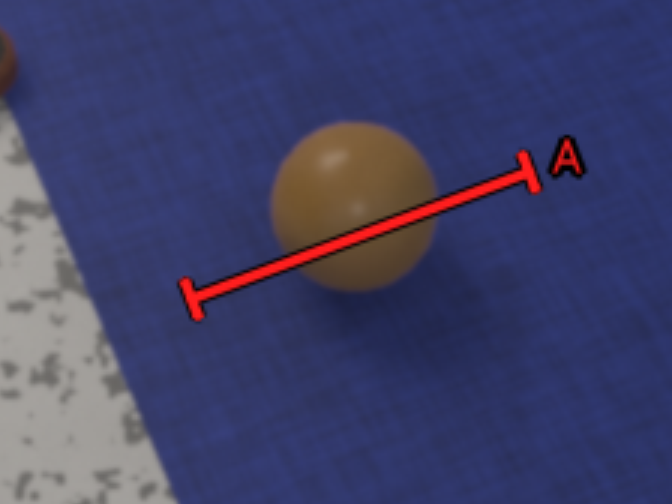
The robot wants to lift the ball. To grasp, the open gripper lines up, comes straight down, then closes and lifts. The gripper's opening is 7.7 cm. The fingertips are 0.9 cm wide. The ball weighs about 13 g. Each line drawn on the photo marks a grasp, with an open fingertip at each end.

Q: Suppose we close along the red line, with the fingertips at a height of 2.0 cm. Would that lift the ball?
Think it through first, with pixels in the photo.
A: Open fingertips: [191, 299] and [529, 172]
Way in: clear.
The fingers overlap it by 1.4 cm from their tips.
Width at the pads: 3.1 cm
Once gripped, the pads press on it about 20° from head-on.
Weight: about 13 g
Center of mass: [354, 207], 0.9 cm horizontally from the middle of where it's gripped
The pads can hold that.
Answer: Yes.
